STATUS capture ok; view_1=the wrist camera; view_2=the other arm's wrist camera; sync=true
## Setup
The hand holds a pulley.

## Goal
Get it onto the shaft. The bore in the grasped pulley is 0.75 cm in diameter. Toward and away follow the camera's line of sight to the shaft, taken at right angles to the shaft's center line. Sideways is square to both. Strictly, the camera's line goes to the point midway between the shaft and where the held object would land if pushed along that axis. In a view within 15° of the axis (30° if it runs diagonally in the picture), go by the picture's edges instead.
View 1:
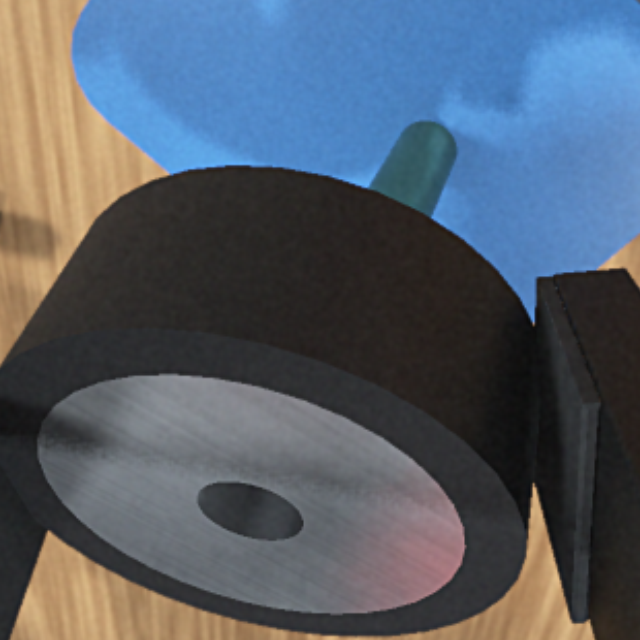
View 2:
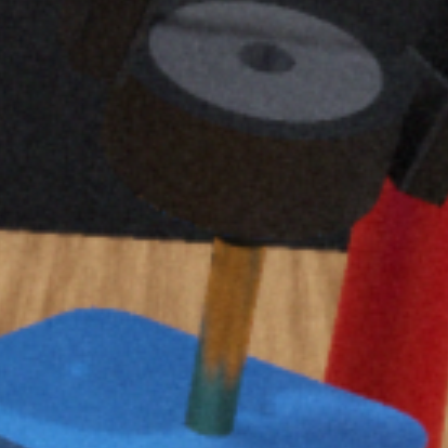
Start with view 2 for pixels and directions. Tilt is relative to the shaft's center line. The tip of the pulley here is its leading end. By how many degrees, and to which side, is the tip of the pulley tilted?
3.9° to the left
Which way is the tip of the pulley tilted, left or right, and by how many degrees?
Left, 3.9 degrees
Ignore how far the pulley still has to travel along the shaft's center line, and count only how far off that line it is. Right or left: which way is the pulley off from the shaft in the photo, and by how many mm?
Left, 1.9 mm
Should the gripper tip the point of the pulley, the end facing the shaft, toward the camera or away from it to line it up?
Toward the camera
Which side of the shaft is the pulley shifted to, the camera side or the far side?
The camera side, 2.2 mm.
